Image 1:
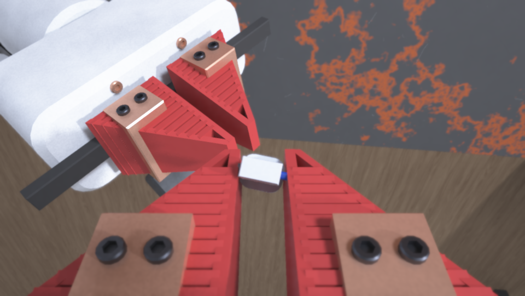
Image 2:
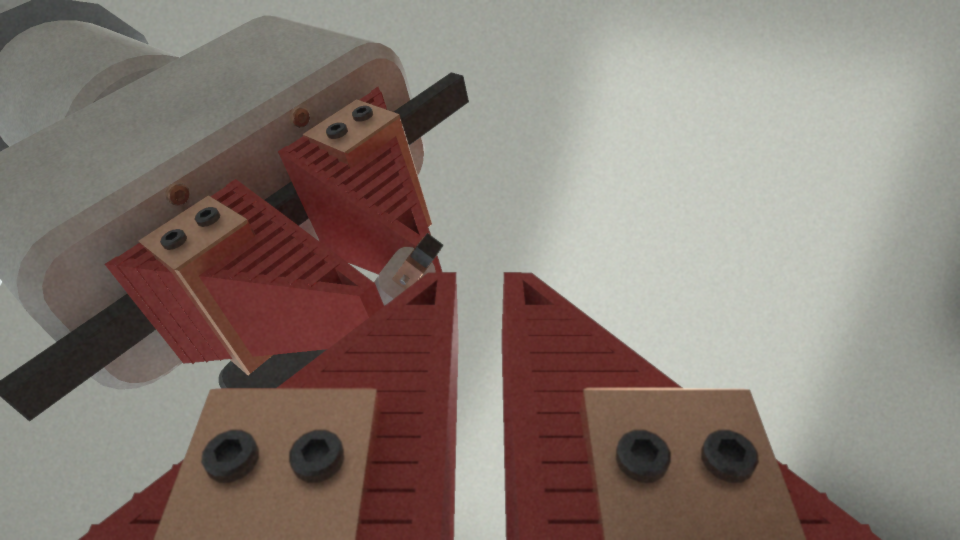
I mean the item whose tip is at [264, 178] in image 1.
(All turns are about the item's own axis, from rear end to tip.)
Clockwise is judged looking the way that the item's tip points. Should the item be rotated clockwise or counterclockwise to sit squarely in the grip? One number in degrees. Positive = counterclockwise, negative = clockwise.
12
